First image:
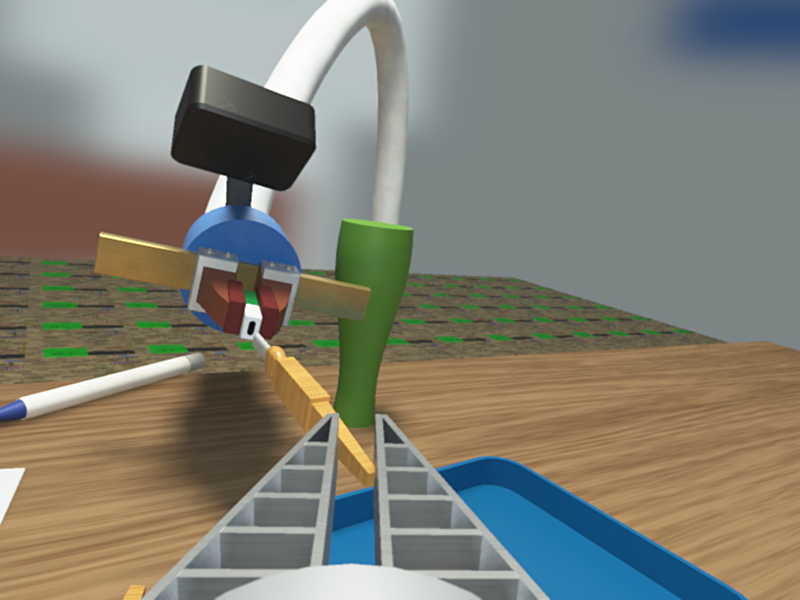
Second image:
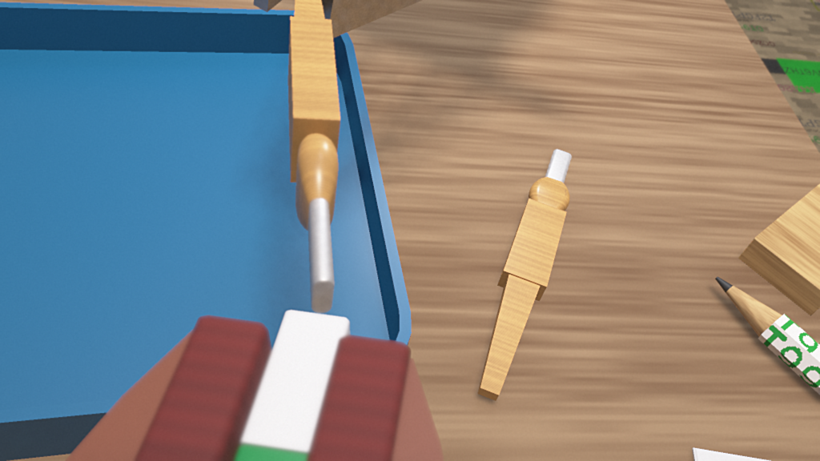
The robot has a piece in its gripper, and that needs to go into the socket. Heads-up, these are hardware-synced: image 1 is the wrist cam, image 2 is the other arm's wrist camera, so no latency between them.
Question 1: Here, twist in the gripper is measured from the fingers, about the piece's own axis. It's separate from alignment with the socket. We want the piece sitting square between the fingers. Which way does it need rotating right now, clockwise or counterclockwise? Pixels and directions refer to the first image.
It needs rotating counterclockwise, by 9°.
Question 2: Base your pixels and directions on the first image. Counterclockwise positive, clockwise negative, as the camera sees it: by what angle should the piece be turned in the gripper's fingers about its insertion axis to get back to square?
9°
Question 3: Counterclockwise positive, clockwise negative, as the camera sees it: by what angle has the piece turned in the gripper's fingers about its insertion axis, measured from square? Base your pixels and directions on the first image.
-9°
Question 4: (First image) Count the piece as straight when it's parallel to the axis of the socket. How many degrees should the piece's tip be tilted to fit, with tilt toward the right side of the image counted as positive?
14°
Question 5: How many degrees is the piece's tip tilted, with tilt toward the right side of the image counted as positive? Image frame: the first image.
-14°
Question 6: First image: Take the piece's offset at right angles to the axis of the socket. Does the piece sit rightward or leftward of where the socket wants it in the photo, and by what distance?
Rightward, 0.7 mm
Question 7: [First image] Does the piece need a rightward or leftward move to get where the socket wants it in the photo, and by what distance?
Leftward, 0.7 mm
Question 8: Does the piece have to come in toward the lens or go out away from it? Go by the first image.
in
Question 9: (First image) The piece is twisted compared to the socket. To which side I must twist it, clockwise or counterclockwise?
Clockwise
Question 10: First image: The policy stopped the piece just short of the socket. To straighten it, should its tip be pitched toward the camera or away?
Its tip should be pitched away from the camera.
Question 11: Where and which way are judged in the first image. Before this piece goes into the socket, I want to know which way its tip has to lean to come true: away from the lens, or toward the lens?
Away from the lens
